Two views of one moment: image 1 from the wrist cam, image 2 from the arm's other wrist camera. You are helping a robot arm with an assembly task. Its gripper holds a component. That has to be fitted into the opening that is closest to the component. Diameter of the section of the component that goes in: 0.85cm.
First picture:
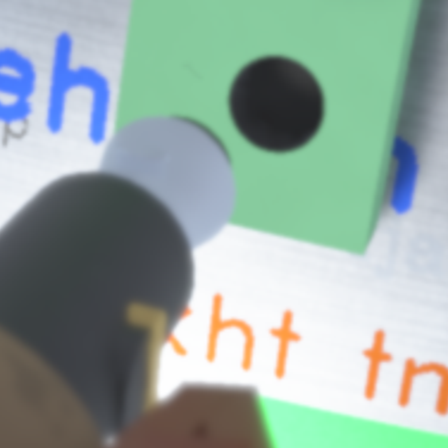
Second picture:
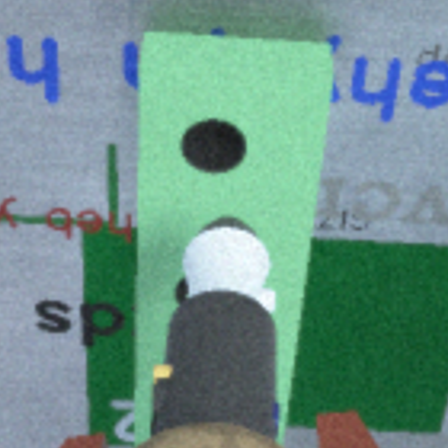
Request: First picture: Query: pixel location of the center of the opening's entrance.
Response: (276, 104)
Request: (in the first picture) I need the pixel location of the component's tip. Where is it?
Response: (191, 154)
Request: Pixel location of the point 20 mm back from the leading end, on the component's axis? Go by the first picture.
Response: (110, 253)
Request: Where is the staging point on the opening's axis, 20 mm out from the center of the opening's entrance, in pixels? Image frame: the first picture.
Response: (222, 156)
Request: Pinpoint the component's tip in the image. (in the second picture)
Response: (228, 233)
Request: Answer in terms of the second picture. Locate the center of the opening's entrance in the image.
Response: (213, 146)
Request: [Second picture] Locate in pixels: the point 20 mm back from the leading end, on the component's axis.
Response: (222, 326)
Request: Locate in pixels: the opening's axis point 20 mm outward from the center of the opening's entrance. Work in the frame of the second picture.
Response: (209, 231)
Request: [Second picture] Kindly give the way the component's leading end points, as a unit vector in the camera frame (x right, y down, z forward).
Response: [0.01, -0.55, 0.83]
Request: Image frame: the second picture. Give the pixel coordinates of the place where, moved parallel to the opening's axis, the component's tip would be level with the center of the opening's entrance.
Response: (230, 146)
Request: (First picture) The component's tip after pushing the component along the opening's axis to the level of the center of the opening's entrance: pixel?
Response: (251, 101)
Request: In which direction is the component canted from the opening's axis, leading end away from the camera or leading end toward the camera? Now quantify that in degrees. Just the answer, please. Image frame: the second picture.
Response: 5° away
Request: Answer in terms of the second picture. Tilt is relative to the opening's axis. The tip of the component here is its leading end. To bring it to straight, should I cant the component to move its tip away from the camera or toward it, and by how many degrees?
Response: Tip toward the camera, 5°
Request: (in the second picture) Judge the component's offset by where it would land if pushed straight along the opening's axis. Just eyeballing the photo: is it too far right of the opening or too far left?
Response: It's too far right.
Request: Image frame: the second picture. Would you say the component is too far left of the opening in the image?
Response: No
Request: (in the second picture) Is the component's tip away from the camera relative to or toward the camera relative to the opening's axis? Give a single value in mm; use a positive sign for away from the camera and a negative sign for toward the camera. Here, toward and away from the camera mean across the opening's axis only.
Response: 0
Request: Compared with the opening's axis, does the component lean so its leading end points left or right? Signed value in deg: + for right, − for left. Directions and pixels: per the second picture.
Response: 1
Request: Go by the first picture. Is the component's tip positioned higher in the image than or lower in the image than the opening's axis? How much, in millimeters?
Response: 0 mm
